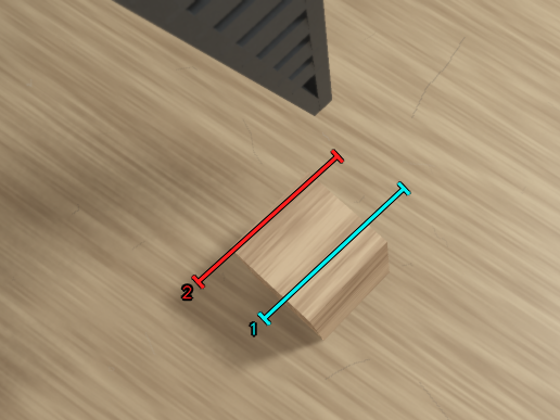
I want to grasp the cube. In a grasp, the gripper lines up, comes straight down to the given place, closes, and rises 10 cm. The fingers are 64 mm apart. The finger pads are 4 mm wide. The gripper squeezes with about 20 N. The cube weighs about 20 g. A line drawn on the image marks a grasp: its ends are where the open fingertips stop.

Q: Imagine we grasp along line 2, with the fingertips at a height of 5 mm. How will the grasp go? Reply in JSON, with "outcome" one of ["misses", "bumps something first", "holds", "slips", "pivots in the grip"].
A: {"outcome": "misses"}
